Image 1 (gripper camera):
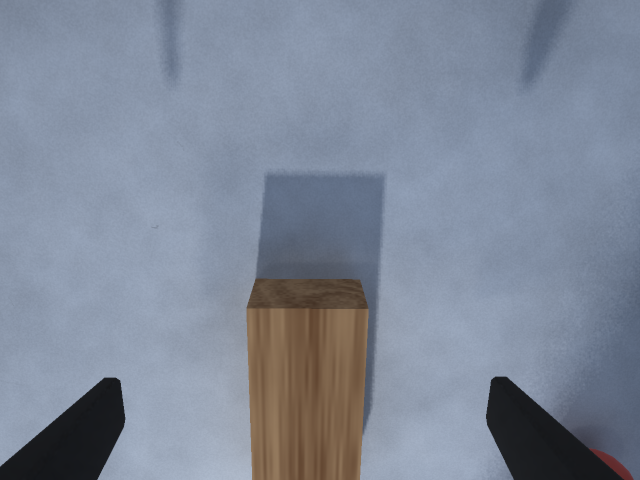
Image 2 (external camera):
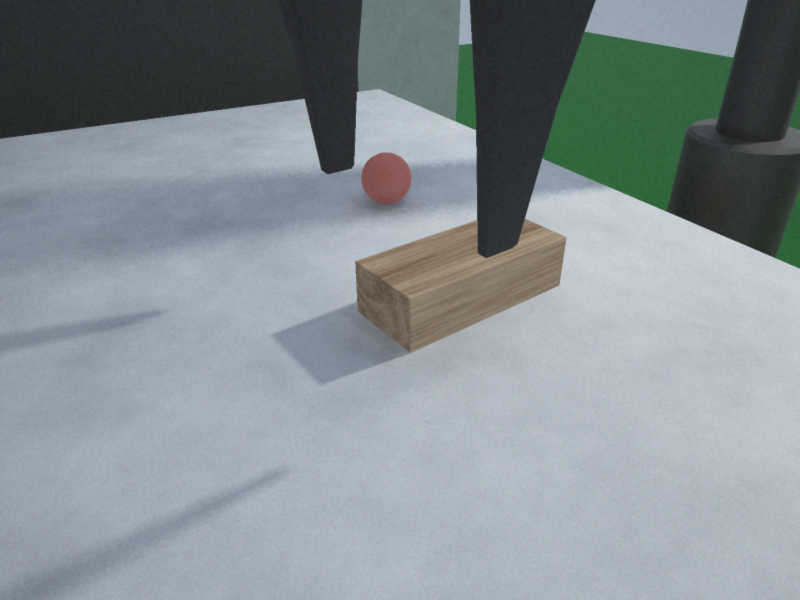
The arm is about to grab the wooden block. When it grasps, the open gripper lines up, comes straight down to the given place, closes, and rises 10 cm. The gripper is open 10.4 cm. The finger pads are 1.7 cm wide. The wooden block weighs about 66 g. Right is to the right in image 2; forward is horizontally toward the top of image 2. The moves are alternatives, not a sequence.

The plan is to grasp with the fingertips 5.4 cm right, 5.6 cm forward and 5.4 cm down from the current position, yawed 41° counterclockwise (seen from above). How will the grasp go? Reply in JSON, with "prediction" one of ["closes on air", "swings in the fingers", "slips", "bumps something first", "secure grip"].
{"prediction": "slips"}

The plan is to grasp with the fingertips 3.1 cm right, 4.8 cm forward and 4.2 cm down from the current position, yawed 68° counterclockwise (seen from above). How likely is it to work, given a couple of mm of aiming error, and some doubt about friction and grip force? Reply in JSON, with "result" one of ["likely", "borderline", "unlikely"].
{"result": "unlikely"}

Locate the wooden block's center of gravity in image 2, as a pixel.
[463, 273]
